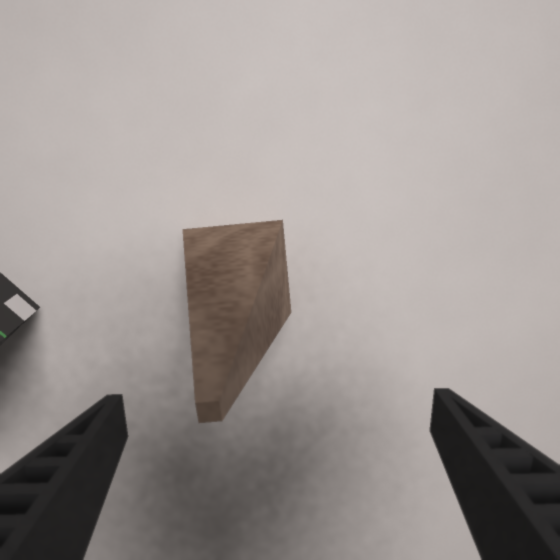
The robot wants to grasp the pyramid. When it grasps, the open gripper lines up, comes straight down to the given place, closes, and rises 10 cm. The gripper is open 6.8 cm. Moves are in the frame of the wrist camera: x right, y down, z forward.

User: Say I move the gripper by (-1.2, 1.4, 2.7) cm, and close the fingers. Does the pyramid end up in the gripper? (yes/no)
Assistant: no
